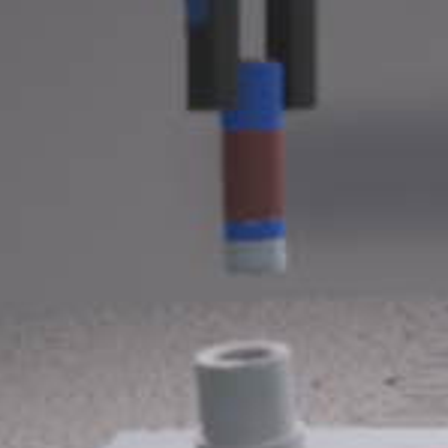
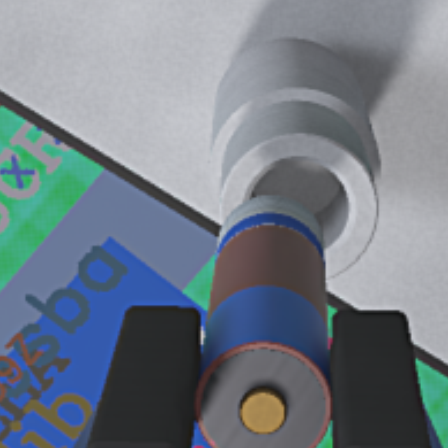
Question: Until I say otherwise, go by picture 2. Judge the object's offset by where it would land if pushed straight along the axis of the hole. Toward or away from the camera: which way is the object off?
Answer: Toward the camera
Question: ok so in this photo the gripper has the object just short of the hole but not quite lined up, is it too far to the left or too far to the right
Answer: too far to the left
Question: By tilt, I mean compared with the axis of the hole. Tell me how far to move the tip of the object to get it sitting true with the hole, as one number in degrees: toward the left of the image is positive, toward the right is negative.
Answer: 2°
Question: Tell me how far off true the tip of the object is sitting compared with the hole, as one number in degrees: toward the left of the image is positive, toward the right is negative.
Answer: -2°
